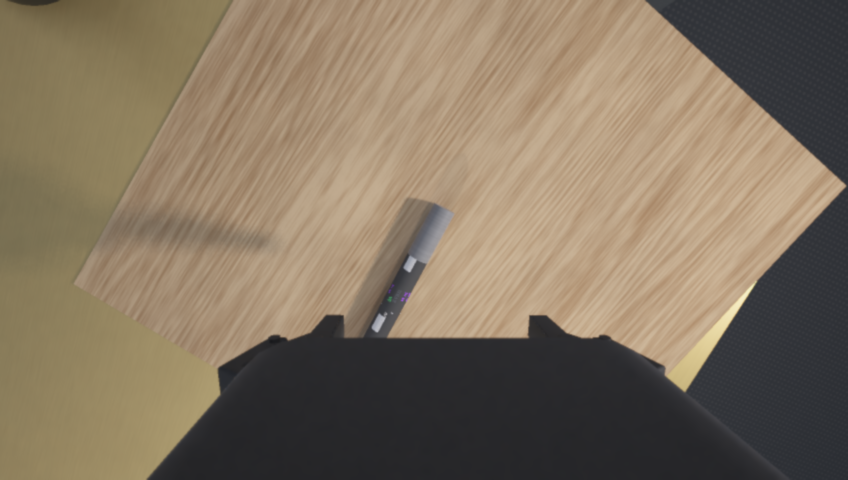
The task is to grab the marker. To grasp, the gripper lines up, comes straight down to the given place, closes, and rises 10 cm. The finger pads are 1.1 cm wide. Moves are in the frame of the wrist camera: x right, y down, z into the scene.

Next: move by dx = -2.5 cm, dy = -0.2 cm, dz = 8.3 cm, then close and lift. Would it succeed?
No.

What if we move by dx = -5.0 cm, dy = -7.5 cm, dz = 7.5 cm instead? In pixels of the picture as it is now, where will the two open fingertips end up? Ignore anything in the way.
[297, 190] and [424, 191]

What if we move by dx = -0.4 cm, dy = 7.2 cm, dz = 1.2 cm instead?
[341, 461] and [513, 459]
